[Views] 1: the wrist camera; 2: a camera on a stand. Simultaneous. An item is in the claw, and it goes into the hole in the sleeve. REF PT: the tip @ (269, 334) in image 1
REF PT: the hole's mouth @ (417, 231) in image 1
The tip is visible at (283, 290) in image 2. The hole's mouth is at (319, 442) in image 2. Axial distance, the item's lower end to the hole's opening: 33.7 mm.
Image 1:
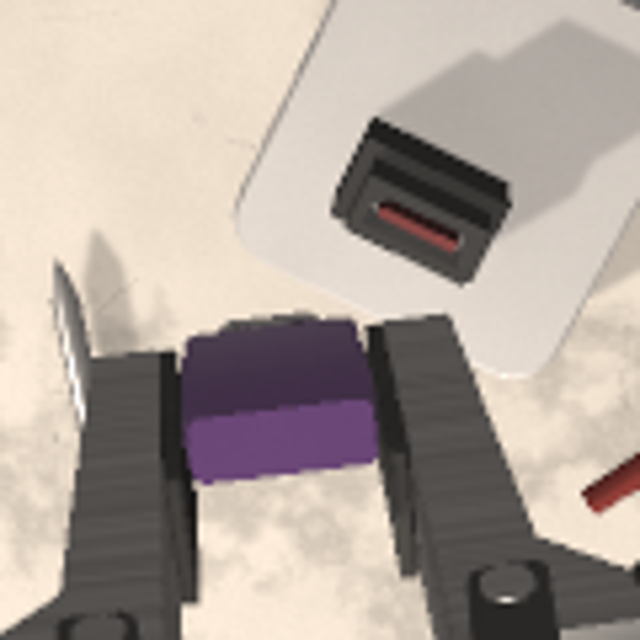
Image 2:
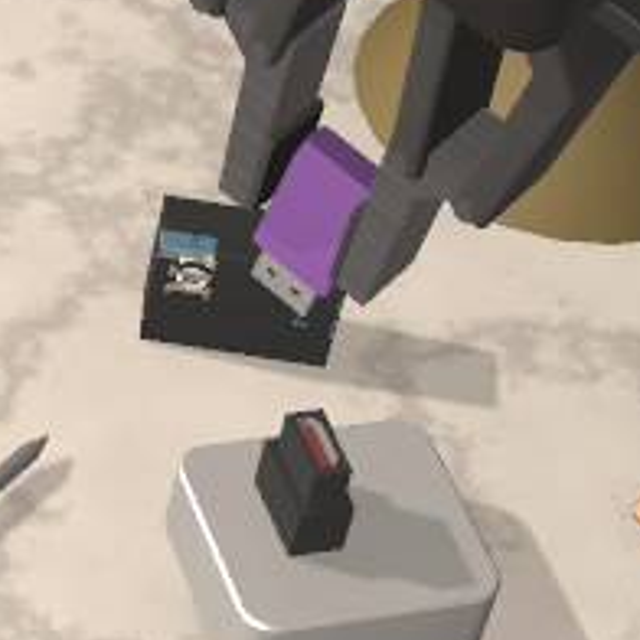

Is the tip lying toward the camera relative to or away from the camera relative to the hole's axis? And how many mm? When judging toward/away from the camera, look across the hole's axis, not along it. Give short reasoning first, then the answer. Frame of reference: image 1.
Image 1: tip at (269, 334), hole at (417, 231)
Image 2: tip at (283, 290), hole at (319, 442)
Let g be the gap along the axis, d the offset away from image 1's camera, and s the offset to the right in image 1
s ≈ -15.1 mm
In image 1 it looks 13.9 mm out along the axis: 0.28 g + 0.96 d + 0.1 s = 13.9
In image 2 it looks 27.6 mm out along the axis: 0.69 g - 0.52 d - 0.5 s = 27.6
Solving: g = 33.7 mm, d = 6.2 mm
So: away, 6.2 mm
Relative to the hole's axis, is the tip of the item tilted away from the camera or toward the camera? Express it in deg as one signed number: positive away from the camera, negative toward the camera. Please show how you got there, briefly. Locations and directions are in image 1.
Tip at (269, 334)
30 mm back along its center line: (279, 412)
If it were straight, that would be at (239, 430)
The difference has a component of 25.1 px toward the camera
At about 9.03 px/mm, that's 25.1 / 9.03 = 2.8 mm
Its tail end leans asin(2.8 / 30) = 5° that way, so its tip points away from the camera
So: +5
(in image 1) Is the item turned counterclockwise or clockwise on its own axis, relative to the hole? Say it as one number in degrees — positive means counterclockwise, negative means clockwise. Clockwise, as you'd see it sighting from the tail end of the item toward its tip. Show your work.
Across its tip, its midline runs from (210, 342) to (329, 327)
Matched to the hole, that would run from (215, 310) to (323, 358)
So it's rolled about 32° counterclockwise
So: +32
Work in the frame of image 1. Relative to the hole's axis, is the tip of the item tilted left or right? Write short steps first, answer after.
Tip at (269, 334)
30 mm back along its center line: (279, 412)
If it were straight, that would be at (239, 430)
The difference has a component of 35.5 px right
At about 9.76 px/mm, that's 35.5 / 9.76 = 3.6 mm
Its tail end leans asin(3.6 / 30) = 7° that way, so its tip points left
So: left
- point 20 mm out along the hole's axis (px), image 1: (412, 277)
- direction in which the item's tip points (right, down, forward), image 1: [0.03, -0.22, 0.98]
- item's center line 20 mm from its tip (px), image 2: (316, 226)
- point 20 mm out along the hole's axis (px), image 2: (337, 376)
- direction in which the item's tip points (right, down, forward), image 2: [-0.18, 0.63, 0.76]
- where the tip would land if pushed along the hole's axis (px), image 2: (253, 402)
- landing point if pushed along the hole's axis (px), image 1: (296, 251)
